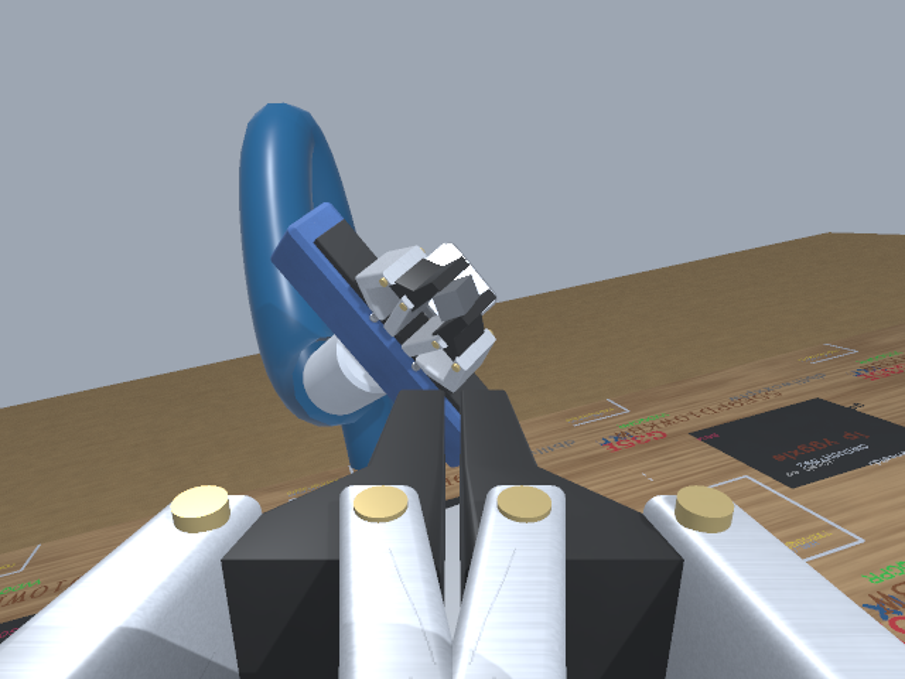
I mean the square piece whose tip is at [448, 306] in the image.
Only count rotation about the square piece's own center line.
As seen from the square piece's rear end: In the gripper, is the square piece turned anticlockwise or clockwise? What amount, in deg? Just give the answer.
Anticlockwise, 20 degrees

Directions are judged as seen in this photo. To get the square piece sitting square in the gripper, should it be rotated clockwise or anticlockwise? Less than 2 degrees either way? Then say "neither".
Anticlockwise

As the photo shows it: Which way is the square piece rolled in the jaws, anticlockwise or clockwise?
Clockwise
